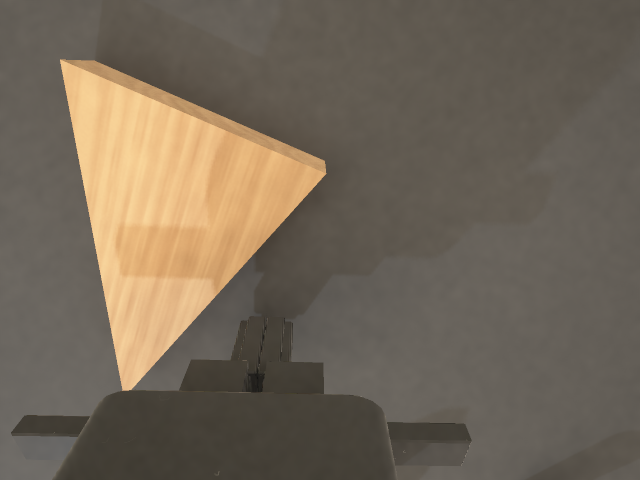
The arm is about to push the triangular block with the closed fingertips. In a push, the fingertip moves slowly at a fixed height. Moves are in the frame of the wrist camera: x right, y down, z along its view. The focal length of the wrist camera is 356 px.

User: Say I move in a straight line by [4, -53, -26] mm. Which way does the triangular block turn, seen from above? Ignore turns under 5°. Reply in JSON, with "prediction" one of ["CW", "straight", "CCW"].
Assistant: {"prediction": "CCW"}

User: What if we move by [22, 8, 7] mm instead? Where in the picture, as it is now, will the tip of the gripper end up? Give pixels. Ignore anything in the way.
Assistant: [324, 344]

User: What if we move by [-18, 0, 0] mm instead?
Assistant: [221, 330]
